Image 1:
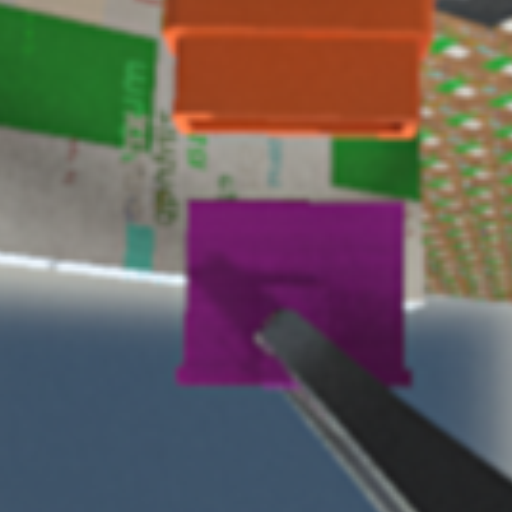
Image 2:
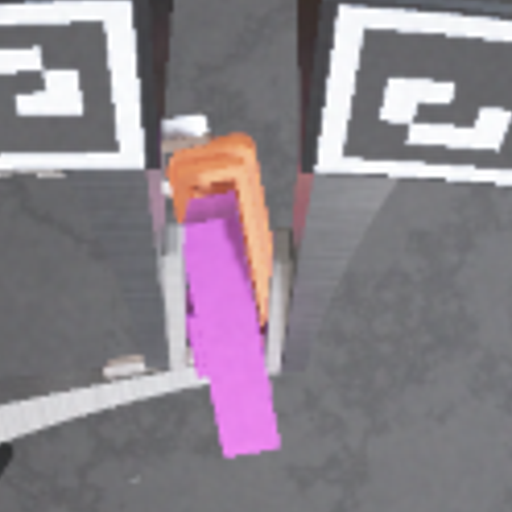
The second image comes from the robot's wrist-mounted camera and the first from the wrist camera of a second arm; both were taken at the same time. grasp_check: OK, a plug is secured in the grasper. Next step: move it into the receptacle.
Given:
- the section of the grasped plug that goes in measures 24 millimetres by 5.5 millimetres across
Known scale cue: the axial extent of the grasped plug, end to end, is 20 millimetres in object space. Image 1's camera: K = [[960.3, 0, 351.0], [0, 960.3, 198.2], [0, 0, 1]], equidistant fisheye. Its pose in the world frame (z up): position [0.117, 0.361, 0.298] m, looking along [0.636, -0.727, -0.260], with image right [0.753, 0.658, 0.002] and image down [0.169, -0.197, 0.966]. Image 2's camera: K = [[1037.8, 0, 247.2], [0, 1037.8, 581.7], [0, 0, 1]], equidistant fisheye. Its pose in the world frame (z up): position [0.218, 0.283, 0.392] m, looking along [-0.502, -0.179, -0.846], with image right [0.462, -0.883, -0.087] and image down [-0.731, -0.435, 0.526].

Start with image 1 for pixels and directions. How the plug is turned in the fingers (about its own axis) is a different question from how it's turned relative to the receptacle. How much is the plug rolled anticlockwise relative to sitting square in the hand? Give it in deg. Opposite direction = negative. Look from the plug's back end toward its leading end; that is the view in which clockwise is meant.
12
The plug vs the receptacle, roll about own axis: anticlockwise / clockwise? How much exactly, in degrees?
0°
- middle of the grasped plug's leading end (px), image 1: (296, 202)
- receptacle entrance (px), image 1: (296, 126)
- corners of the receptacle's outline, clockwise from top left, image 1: (185, 118), (407, 122), (401, 134), (191, 130)
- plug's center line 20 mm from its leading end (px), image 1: (294, 382)
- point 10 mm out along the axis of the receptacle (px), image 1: (295, 213)
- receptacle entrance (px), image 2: (229, 274)
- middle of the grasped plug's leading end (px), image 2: (229, 290)
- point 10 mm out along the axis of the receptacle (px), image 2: (229, 294)
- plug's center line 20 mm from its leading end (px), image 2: (230, 339)
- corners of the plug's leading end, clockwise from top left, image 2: (188, 199), (234, 191), (269, 377), (225, 385)
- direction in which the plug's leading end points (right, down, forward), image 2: [-0.02, -0.51, 0.86]
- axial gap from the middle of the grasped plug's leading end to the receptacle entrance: 8.8 mm
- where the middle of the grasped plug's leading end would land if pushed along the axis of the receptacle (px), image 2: (229, 273)
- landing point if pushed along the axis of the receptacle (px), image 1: (297, 126)
